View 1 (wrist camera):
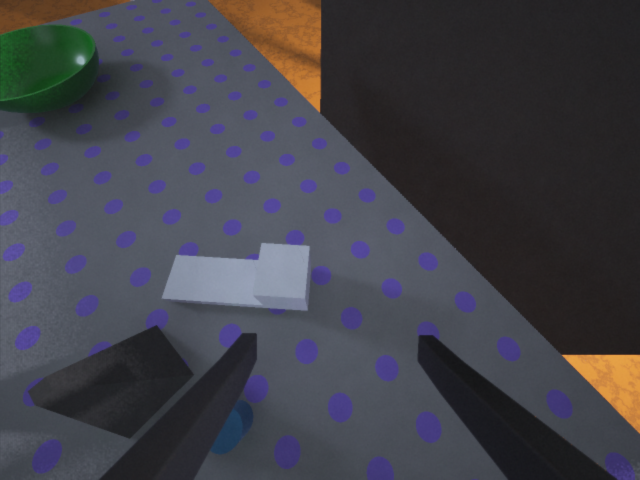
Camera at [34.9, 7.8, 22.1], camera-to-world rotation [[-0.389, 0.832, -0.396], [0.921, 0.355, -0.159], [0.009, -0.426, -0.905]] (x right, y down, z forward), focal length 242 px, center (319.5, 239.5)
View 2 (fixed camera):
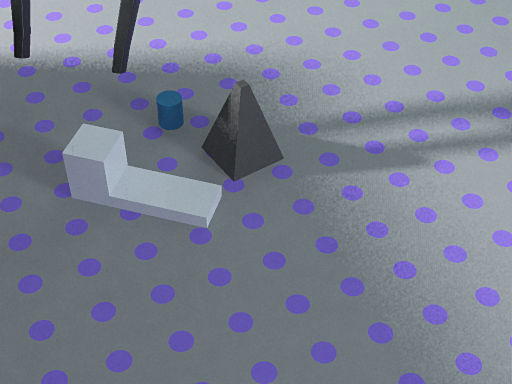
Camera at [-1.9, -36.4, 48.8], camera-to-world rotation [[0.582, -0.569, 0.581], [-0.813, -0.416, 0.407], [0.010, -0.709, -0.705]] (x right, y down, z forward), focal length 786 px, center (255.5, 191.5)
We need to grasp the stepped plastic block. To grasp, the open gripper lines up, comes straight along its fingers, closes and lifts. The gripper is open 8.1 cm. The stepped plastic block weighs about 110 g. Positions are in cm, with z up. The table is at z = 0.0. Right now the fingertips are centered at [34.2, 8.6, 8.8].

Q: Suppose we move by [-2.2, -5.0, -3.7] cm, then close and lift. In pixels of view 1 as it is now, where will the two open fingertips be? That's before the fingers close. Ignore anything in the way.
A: [222, 287] and [336, 288]

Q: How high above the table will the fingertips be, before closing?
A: 5.1 cm

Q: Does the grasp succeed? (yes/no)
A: yes

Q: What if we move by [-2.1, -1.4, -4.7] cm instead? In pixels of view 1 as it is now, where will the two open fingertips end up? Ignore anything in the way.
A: [269, 311] and [381, 312]

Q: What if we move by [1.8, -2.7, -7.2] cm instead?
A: [235, 358] and [341, 359]
